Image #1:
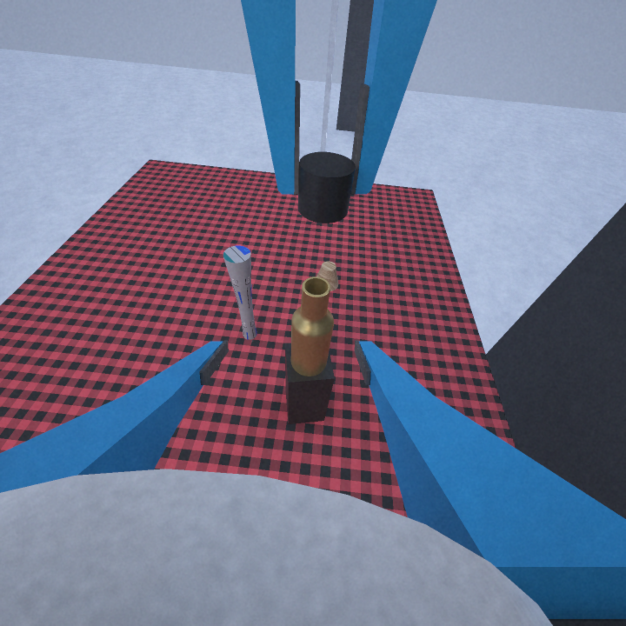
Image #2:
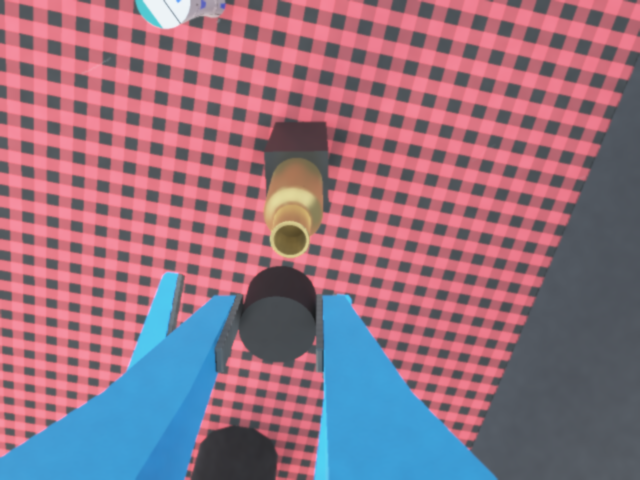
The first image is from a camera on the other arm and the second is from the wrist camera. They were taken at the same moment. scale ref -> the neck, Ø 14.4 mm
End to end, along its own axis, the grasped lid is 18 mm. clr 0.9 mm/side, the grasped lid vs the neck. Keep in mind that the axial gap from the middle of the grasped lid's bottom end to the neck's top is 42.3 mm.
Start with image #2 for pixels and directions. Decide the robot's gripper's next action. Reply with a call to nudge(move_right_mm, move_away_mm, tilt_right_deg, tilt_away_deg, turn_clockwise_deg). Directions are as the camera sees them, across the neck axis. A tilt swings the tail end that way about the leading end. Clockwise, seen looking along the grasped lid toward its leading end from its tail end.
nudge(0.4, 0.5, 0, 0, 0)
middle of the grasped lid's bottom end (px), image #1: (322, 209)
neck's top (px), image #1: (316, 286)
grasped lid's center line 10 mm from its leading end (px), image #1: (325, 184)
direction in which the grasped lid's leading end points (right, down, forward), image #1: [-0.07, 0.64, 0.76]
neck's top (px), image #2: (290, 240)
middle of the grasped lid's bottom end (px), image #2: (281, 296)
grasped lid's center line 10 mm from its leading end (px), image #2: (279, 314)
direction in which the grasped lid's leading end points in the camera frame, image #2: [0.00, -0.40, 0.92]
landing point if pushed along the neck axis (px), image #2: (288, 238)
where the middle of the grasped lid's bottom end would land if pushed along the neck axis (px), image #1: (315, 285)
